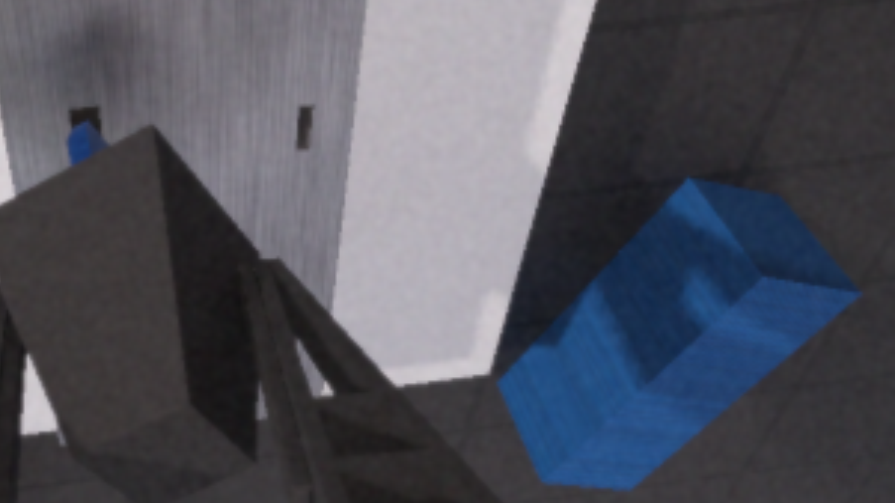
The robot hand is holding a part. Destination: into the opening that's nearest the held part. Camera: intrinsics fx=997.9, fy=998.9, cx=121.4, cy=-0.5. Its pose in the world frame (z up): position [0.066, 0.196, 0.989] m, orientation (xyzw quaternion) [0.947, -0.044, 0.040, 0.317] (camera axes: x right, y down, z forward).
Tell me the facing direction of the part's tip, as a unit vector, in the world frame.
[-0.05, 0.00, -1.00]
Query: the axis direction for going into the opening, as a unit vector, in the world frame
[0.00, 0.00, -1.00]
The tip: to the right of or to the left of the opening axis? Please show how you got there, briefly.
Tip at (105, 153), opening at (89, 153)
Gap along the axis ≈ 4.7 mm
Pushed straight in, it lands at (102, 127)
Its miss has a component of 16.1 px to the right
Scale that way ≈ 7.63 px/mm
Offset = 16.1 / 7.63 = 2.1 mm
Answer: right
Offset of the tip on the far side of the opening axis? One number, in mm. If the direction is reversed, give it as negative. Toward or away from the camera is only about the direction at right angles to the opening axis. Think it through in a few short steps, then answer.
Tip at (105, 153), opening at (89, 153)
Gap along the axis ≈ 4.7 mm
Pushed straight in, it lands at (102, 127)
Its miss has a component of 24.4 px nearer to the camera
Scale that way ≈ 5.45 px/mm
Offset = 24.4 / 5.45 = 4.5 mm
Answer: -4.5
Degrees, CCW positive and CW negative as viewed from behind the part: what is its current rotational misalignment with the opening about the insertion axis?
27°
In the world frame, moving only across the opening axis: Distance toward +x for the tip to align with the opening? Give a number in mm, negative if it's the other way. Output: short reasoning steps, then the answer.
Move to the right ≈ -2.1 mm, along [1.00, 0.01, 0.00]
Move further from the camera ≈ 4.5 mm, along [0.01, -1.00, 0.00]
x: -2.1 × 1.0 + 4.5 × 0.01 = -2.1 mm
Answer: -2.1
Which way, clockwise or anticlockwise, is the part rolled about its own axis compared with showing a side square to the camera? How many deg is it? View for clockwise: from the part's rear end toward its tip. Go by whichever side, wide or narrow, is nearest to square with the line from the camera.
anticlockwise, 22°
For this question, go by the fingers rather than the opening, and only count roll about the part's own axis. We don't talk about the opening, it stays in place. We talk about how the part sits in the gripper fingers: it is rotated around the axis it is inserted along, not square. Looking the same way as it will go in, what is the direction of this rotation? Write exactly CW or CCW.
CCW
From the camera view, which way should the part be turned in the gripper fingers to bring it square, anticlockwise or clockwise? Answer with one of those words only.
clockwise
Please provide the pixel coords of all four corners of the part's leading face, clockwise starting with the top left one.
(72, 128), (87, 120), (137, 176), (122, 183)
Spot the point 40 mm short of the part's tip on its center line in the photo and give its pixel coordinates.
(166, 455)
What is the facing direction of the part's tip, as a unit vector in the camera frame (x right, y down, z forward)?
[-0.16, -0.59, 0.79]
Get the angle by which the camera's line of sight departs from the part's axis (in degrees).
46°
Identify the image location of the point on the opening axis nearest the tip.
(91, 179)
